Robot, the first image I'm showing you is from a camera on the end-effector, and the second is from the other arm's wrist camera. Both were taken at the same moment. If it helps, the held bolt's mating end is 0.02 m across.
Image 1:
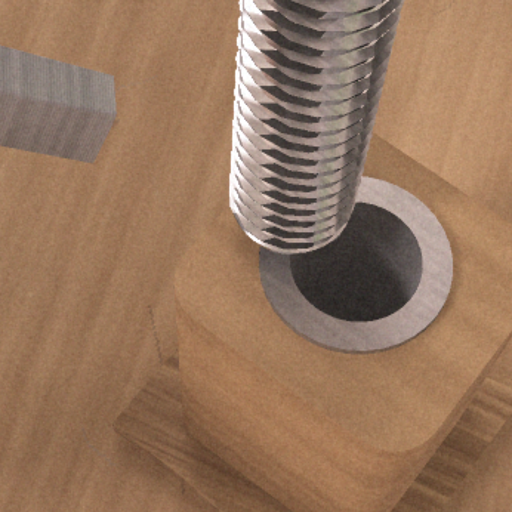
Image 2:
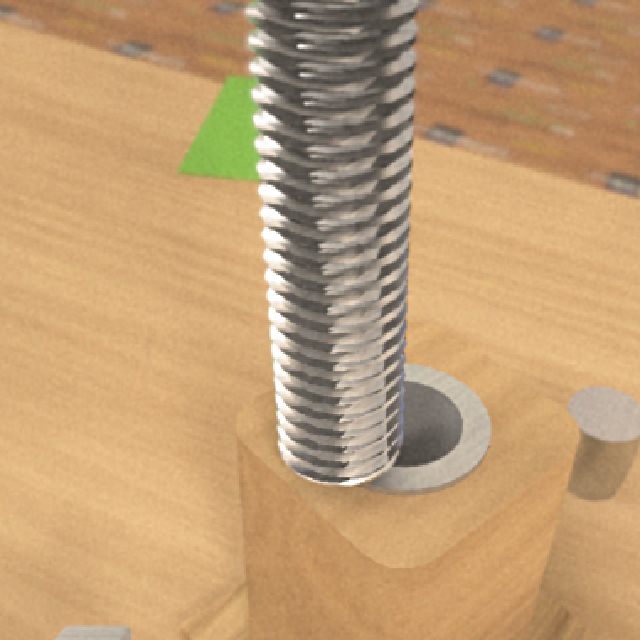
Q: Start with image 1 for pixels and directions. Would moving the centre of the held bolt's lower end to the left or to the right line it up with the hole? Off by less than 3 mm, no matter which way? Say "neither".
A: right

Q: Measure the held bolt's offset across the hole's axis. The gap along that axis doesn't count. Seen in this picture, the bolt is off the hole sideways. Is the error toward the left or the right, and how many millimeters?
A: Toward the left, 12.0 mm

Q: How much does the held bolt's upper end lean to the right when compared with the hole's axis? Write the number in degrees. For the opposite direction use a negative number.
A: 0

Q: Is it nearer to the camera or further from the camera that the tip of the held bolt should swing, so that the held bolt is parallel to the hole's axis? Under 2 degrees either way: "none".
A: further

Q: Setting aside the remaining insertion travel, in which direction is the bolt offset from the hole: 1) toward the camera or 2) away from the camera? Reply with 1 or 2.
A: 2

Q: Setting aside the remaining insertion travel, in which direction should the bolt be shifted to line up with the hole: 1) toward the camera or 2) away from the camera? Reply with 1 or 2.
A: 1

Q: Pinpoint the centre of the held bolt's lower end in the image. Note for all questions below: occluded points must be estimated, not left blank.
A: x=291, y=203

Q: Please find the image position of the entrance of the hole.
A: x=356, y=260

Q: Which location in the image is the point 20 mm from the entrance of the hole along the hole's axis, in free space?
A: x=373, y=196

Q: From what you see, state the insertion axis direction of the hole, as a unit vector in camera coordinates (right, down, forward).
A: [-0.04, 0.33, 0.94]

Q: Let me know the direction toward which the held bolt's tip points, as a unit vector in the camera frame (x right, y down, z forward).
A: [-0.05, 0.37, 0.93]

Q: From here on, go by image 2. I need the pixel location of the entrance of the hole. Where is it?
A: x=402, y=421

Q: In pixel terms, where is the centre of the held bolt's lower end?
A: x=340, y=445

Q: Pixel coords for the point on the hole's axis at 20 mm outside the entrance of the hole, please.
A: x=410, y=330

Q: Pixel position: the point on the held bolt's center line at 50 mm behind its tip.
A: x=335, y=161

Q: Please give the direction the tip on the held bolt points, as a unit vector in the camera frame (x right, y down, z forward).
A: [-0.07, 0.81, 0.59]

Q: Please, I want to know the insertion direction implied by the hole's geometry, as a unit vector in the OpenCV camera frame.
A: [-0.11, 0.79, 0.60]

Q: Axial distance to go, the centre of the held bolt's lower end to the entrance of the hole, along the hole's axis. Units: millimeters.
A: 2.8 mm

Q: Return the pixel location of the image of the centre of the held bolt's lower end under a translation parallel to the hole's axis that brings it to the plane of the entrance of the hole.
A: x=340, y=457

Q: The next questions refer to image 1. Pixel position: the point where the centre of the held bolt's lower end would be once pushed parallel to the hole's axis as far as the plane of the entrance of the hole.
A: x=289, y=212

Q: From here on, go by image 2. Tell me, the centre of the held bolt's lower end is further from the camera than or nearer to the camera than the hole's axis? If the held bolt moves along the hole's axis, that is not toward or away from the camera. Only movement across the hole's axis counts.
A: nearer
